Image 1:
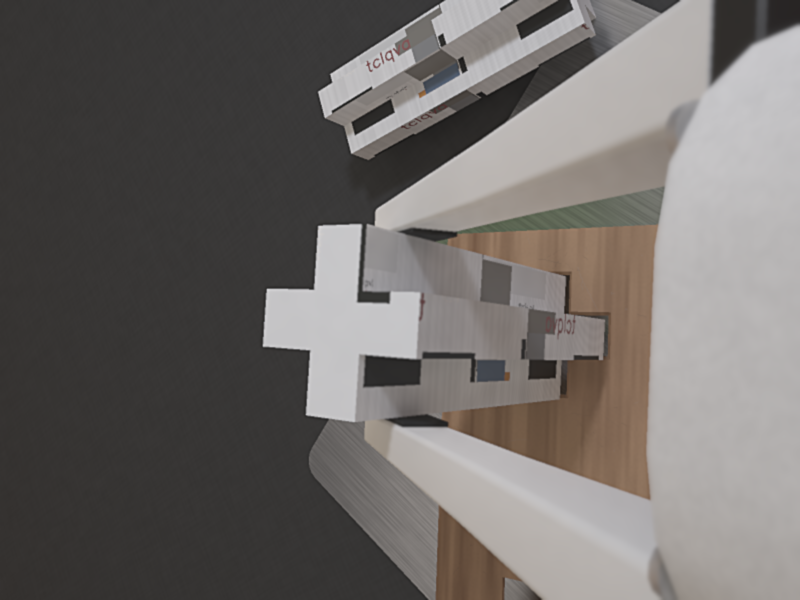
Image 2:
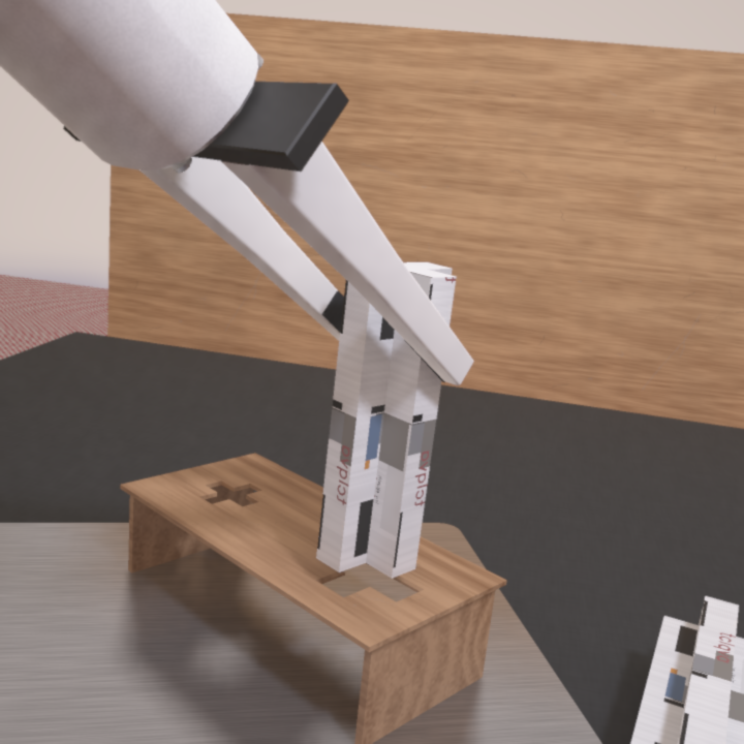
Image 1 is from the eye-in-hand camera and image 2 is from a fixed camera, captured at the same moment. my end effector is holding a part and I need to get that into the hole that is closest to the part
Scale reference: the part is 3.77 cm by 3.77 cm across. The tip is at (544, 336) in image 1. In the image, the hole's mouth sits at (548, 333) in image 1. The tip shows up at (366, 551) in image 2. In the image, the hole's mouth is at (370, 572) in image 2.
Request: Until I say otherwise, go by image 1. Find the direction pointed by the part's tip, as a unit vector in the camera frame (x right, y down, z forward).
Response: [0.55, 0.07, 0.83]
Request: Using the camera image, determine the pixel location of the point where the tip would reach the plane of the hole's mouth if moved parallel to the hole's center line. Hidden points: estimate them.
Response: (554, 337)
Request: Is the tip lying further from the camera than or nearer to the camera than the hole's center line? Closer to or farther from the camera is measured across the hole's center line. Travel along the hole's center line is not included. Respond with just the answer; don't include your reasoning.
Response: Nearer
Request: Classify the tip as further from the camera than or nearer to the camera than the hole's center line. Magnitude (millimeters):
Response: Nearer, 2.1 mm
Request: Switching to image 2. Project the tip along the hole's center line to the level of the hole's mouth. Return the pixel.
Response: (364, 573)
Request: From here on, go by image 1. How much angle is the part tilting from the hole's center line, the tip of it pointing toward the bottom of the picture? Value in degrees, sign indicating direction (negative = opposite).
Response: 0.7
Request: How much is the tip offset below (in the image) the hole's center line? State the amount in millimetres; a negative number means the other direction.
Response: 0.9
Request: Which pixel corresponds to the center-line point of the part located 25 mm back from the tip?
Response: (509, 334)
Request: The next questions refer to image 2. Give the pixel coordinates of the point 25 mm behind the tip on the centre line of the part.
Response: (374, 487)
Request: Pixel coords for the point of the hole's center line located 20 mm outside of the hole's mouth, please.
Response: (375, 522)
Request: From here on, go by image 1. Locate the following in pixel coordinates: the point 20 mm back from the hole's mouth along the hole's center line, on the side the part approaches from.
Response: (523, 332)
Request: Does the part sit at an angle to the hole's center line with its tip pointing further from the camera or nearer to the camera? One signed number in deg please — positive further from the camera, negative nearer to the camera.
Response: -0.6
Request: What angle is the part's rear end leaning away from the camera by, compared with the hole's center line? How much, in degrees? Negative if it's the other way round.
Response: 0.6
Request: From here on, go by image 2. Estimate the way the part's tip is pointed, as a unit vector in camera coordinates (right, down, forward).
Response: [-0.11, 0.96, 0.26]
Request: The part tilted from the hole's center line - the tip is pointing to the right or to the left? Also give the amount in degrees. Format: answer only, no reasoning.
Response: Left, 0.9°
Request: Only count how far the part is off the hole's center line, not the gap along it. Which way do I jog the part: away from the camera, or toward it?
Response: away
